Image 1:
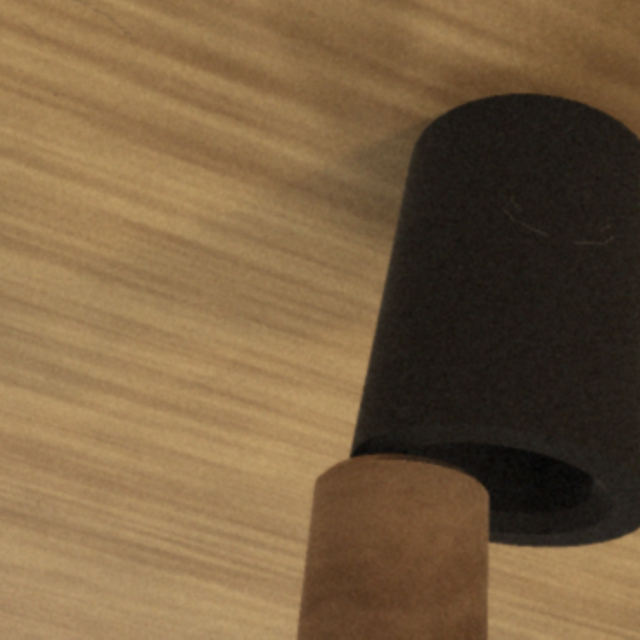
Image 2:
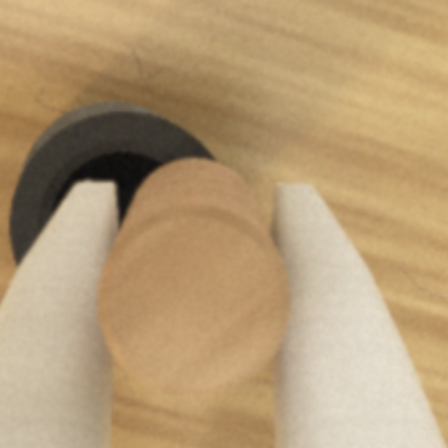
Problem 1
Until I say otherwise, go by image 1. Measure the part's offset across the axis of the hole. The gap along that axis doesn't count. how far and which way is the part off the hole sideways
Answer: 9.0 mm left

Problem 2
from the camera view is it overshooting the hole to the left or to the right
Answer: to the left

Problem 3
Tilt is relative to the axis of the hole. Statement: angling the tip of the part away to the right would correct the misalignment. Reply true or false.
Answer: true

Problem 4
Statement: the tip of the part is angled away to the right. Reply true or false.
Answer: false
